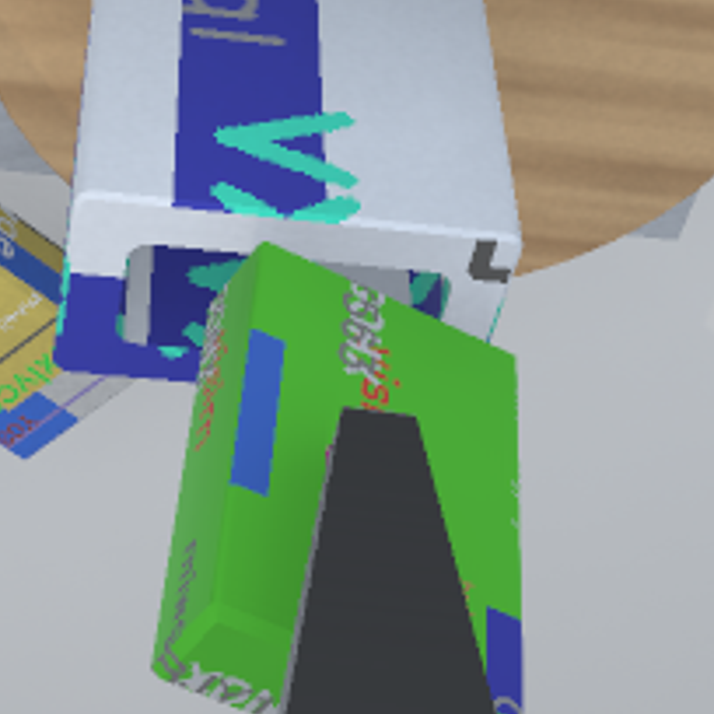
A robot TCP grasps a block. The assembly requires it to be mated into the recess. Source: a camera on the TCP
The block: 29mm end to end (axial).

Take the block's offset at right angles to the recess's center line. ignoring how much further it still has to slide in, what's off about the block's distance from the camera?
it's too far
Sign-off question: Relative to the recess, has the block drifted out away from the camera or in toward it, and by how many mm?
Out away from the camera, 0.8 mm
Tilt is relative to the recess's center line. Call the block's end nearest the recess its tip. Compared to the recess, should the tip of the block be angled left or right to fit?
Left.
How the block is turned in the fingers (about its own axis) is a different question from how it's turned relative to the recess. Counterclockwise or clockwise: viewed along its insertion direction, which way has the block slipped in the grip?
It has slipped clockwise in the grip.
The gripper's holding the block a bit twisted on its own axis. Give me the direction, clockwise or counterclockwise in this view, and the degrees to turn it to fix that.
Counterclockwise, 19.9°
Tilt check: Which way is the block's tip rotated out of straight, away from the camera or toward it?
The tip is rotated 1.5° away from the camera.
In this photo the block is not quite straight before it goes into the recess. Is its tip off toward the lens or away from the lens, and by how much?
Away from the lens, 1.5°
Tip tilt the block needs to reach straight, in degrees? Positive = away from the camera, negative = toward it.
-1.5°
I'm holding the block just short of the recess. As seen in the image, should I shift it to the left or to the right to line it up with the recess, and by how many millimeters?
To the left, 5.5 mm
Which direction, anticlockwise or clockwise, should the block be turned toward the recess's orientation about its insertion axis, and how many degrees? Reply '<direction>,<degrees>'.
anticlockwise,19.9
